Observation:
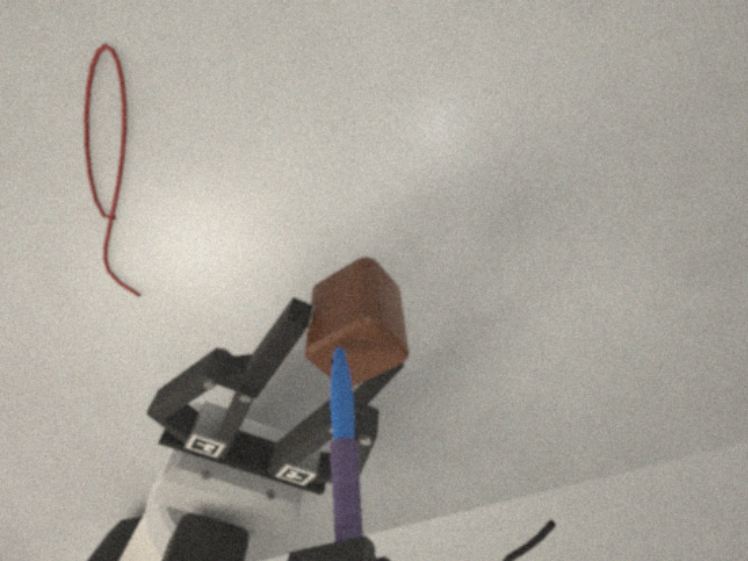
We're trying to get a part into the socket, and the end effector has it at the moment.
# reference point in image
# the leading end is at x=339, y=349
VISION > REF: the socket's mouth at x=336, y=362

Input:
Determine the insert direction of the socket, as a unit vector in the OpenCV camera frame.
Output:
[-0.01, -0.61, 0.79]
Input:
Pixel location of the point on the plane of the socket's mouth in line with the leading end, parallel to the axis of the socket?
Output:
x=339, y=346
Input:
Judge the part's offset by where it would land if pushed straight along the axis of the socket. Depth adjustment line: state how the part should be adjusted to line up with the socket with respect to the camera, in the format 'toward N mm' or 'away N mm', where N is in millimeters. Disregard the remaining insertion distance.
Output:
away 7 mm
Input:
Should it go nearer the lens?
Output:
No
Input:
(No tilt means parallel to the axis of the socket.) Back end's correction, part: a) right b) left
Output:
b
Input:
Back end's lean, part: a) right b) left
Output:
a
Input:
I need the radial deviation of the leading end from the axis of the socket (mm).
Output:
7
